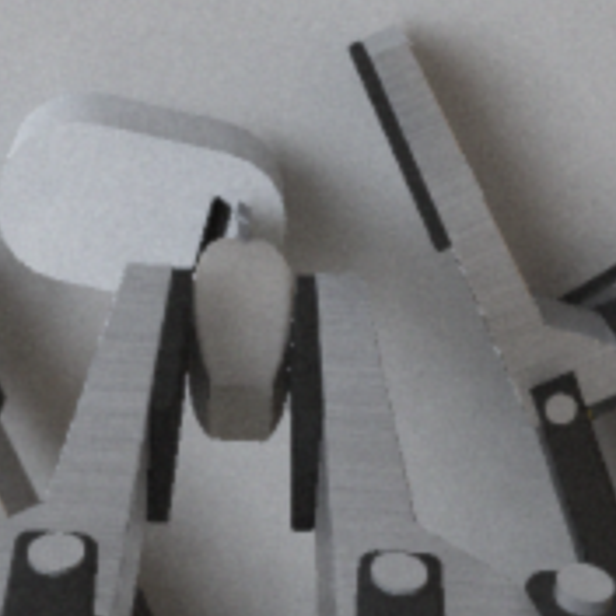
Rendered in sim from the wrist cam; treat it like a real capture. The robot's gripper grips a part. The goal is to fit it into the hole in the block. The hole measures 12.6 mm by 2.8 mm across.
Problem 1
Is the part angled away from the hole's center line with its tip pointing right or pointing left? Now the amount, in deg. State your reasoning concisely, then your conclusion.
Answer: Tip at [241, 235]
30 mm back along its center line: [240, 340]
If it were straight, that would be at [248, 342]
The difference has a component of 7.6 px left
At about 7.87 px/mm, that's 7.6 / 7.87 = 1.0 mm
Its rear end leans asin(1.0 / 30) = 2° that way, so its tip points right
Answer: right, 2°
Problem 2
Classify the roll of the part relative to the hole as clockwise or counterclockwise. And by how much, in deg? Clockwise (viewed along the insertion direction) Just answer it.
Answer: counterclockwise, 12°
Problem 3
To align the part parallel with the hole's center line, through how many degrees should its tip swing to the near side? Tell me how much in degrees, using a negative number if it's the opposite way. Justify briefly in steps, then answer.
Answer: Tip at [241, 235]
30 mm back along its center line: [240, 340]
If it were straight, that would be at [248, 342]
The difference has a component of 2.2 px to the near side
At about 6.96 px/mm, that's 2.2 / 6.96 = 0.3 mm
Its rear end leans asin(0.3 / 30) = 1° that way, so its tip points to the far side
Answer: 1
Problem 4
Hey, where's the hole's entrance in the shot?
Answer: [213, 237]
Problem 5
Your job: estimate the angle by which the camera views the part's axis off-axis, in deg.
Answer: 26°
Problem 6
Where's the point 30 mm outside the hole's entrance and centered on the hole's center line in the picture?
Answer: [214, 344]
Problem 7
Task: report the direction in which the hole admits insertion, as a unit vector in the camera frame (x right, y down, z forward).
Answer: [-0.04, -0.29, 0.96]
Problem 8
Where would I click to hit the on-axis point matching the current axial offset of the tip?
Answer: [213, 238]
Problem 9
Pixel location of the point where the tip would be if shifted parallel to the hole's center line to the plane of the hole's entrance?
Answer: [241, 234]
